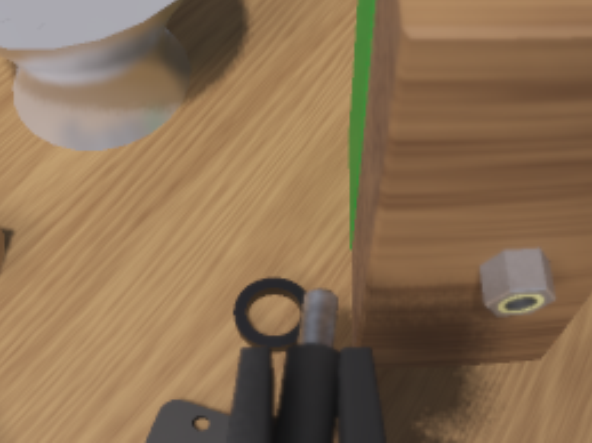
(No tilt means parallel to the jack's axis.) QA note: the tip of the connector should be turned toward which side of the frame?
Left
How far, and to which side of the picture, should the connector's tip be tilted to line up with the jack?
5° to the left
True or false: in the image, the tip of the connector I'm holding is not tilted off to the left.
True
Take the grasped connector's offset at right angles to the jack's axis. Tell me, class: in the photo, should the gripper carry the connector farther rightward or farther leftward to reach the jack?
It should carry it farther rightward.
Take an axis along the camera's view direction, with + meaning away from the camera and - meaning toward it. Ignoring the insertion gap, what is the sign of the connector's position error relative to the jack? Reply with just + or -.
-
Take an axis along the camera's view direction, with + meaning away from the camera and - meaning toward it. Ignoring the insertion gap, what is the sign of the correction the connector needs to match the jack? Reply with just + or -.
+
